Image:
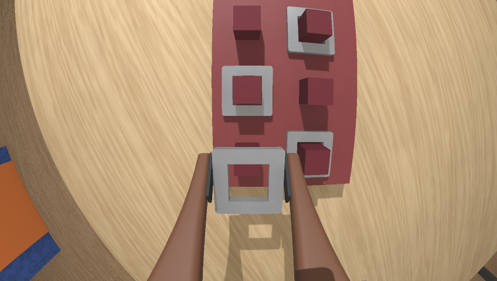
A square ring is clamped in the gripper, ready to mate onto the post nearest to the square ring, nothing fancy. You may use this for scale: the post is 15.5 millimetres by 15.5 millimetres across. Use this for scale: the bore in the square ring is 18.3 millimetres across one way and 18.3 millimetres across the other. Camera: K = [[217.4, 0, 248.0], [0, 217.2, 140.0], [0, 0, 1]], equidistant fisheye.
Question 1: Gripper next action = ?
It's lined up and straight, so guide it straight on.
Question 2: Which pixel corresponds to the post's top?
(247, 163)
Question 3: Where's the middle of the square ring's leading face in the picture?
(248, 179)
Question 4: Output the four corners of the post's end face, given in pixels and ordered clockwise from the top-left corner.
(233, 150), (260, 150), (260, 176), (233, 176)
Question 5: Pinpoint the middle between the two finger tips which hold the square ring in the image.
(248, 157)
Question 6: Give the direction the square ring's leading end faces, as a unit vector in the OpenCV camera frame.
[0.00, -0.20, 0.98]
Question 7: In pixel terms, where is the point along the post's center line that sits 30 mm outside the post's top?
(246, 183)
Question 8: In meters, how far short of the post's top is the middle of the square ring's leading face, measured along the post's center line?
0.0238 m
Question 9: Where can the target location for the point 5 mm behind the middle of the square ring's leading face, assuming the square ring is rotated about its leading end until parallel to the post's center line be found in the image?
(248, 183)
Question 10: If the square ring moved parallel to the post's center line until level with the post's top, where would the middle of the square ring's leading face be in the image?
(248, 164)
